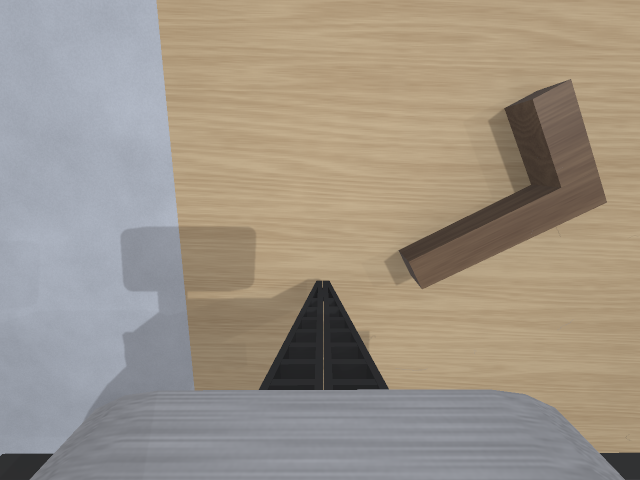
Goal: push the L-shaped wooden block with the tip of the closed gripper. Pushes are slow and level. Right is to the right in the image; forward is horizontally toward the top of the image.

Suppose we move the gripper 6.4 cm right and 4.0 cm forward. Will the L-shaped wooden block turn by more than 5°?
No.
